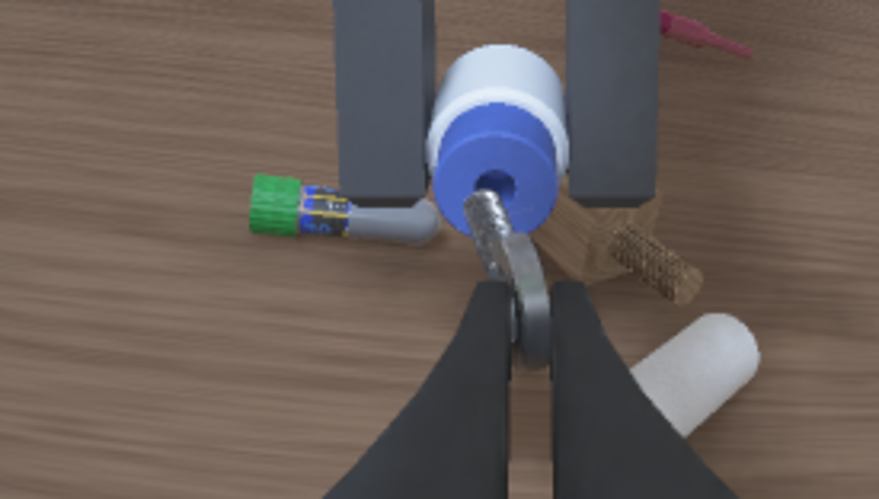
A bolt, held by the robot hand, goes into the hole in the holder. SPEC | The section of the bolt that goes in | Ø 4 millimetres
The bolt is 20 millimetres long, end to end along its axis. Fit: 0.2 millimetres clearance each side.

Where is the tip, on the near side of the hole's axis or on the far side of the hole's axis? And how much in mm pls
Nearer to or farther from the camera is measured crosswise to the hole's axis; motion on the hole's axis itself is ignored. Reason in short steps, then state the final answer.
Tip at (482, 205), hole at (495, 189)
Gap along the axis ≈ 12.7 mm
Pushed straight in, it lands at (486, 148)
Its miss has a component of 40.6 px to the near side
Scale that way ≈ 8.18 px/mm
Offset = 40.6 / 8.18 = 5.0 mm
So: Near side, 5.0 mm
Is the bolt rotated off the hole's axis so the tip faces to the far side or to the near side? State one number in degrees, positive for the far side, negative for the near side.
-9
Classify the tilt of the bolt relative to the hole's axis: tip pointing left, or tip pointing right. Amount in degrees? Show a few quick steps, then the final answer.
Tip at (482, 205)
20 mm back along its center line: (536, 347)
If it were straight, that would be at (472, 322)
The difference has a component of 66.2 px right
At about 12.06 px/mm, that's 66.2 / 12.06 = 5.5 mm
Its rear end leans asin(5.5 / 20) = 16° that way, so its tip points left
So: Left, 16°
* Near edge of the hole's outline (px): (496, 171)
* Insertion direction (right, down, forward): [0.00, -0.42, 0.91]
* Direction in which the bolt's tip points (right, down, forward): [-0.26, -0.55, 0.80]
